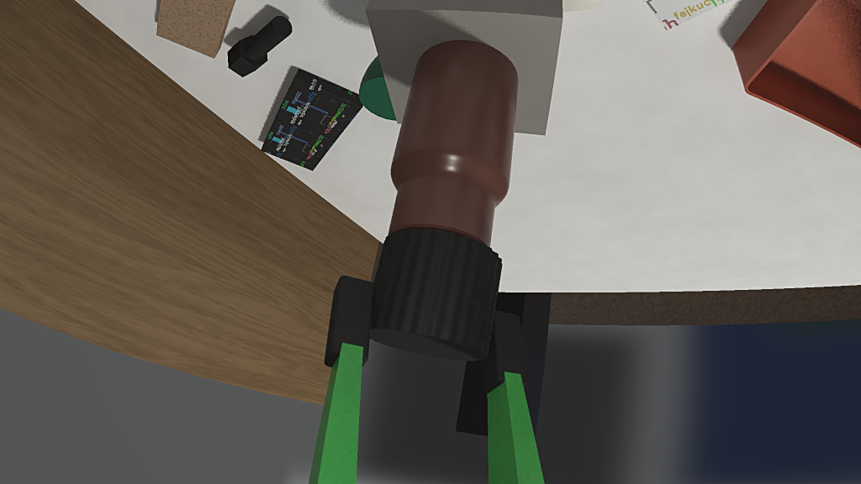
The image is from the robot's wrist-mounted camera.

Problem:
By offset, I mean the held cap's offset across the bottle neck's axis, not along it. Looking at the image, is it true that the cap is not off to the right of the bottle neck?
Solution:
No

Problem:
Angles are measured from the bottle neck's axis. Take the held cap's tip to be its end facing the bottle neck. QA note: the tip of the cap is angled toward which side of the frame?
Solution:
Right

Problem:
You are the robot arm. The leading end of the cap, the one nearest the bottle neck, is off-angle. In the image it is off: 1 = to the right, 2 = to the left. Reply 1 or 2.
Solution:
1

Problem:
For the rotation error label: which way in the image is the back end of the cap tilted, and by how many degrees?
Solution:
Left, 2°
